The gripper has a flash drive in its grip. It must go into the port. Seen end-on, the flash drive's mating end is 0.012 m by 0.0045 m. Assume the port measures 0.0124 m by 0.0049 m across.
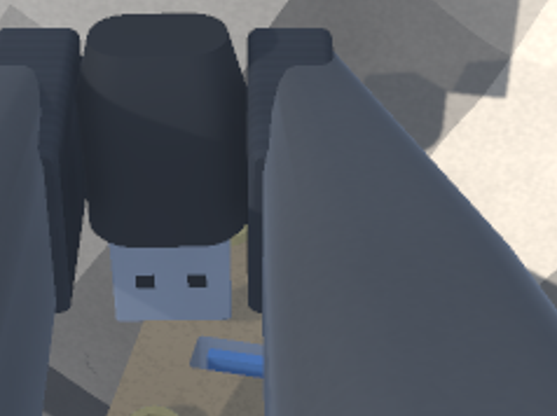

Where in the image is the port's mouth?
[250, 359]
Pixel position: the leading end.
[174, 307]
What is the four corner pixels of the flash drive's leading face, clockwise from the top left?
[119, 293], [231, 291], [231, 321], [116, 322]
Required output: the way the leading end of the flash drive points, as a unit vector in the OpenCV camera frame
[0.02, 0.79, 0.61]
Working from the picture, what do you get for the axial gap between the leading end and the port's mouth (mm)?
6
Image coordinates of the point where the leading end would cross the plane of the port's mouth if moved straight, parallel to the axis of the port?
[176, 348]
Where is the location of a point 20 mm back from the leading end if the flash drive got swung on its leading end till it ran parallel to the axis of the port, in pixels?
[167, 155]
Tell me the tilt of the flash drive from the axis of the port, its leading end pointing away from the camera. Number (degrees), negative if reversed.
+0.6
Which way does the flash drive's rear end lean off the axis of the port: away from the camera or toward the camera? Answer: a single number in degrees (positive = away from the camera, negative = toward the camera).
-0.6
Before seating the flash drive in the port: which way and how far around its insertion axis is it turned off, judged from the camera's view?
counterclockwise 12.4°
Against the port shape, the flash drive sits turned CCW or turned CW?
CCW
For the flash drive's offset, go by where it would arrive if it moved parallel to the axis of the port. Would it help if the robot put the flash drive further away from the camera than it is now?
No
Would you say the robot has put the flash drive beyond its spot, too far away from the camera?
Yes
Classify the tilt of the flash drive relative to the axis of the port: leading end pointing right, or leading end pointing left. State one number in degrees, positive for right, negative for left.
+0.7
